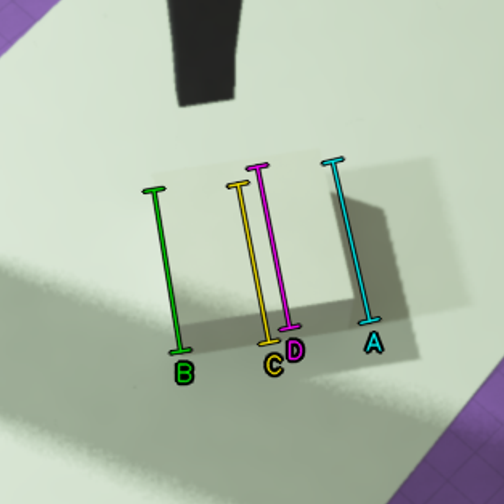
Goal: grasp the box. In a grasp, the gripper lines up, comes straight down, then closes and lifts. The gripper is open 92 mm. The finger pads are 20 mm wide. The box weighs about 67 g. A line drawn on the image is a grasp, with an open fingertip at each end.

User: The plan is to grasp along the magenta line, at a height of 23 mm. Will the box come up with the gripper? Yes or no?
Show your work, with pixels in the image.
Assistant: Open fingertips: [257, 166] and [289, 327]
Way in: clear.
The fingers overlap it by 15 mm from their tips.
Width at the pads: 84 mm
Once gripped, the pads press on it head-on.
Weight: about 67 g
Center of mass: [250, 252], 11 mm horizontally from the middle of where it's gripped
The pads can hold that.
Answer: Yes
